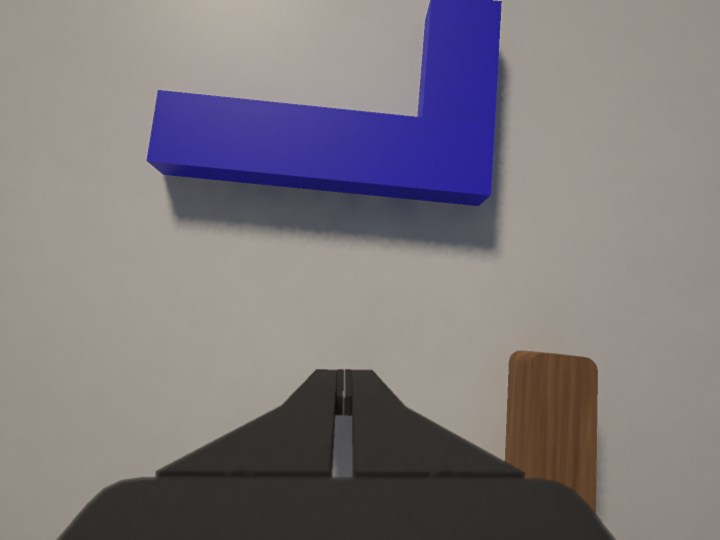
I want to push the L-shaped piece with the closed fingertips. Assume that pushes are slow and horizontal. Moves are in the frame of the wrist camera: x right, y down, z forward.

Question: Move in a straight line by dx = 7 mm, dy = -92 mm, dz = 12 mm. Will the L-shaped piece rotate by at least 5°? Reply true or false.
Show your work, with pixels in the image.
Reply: The push goes from [344, 378] to [364, 117].
In the image, it goes mostly up.
The center of mass is at [364, 126].
The push's line passes through the center of mass.
Pushing up, through the center of mass, slides it with almost no turn.
Answer: false

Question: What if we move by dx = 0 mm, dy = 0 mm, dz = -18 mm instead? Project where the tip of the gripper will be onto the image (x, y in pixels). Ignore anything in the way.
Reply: [341, 391]

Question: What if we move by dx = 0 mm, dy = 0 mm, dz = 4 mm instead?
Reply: [344, 375]
